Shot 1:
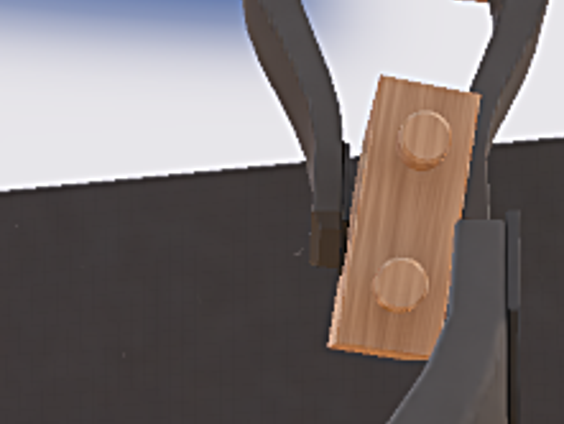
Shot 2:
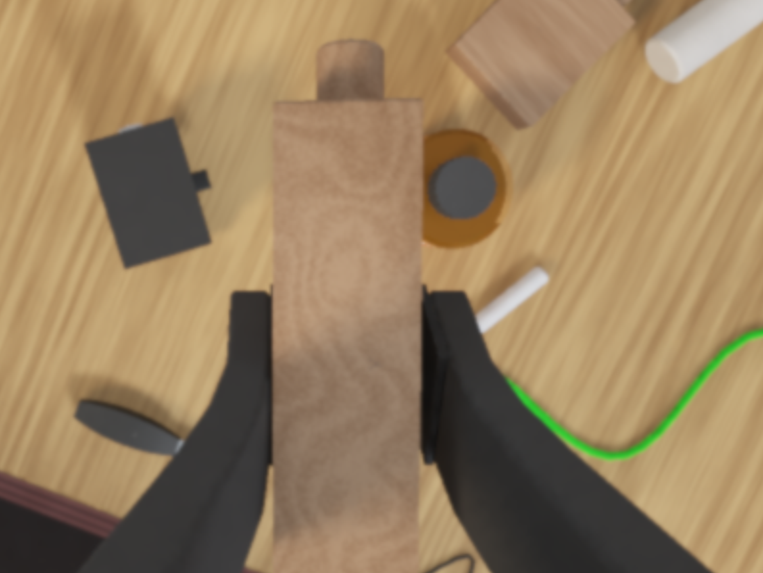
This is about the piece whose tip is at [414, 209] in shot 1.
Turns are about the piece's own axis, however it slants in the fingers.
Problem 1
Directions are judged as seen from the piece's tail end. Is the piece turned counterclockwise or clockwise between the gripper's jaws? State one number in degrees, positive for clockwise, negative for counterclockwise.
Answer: -7
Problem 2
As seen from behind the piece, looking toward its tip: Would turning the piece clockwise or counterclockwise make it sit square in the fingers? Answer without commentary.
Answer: Clockwise
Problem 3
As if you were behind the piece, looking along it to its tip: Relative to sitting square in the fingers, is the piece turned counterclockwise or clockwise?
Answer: Counterclockwise
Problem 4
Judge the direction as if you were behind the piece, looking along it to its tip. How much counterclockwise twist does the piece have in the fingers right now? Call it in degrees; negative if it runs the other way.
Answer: 7
